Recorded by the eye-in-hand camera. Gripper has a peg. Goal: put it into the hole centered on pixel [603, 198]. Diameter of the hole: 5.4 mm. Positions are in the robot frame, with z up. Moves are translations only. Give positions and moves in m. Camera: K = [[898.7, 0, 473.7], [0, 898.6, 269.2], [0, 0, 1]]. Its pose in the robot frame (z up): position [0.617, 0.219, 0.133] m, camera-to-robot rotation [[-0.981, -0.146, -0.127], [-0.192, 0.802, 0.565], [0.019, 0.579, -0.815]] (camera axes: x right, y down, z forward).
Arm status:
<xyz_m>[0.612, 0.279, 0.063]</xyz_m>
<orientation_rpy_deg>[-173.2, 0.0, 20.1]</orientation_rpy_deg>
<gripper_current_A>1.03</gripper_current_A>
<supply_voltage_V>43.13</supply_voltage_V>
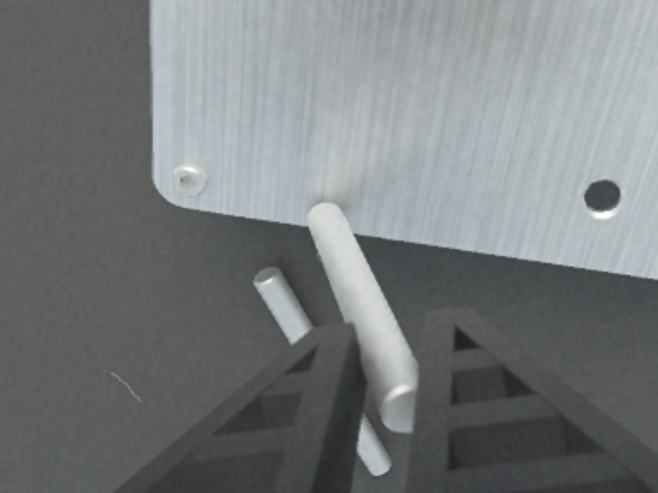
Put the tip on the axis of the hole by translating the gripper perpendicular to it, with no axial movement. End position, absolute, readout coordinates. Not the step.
[0.573, 0.269, 0.063]
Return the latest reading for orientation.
[-173.2, 0.0, 20.1]
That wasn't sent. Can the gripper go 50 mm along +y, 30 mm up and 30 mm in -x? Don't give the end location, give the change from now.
[-0.030, 0.050, 0.030]
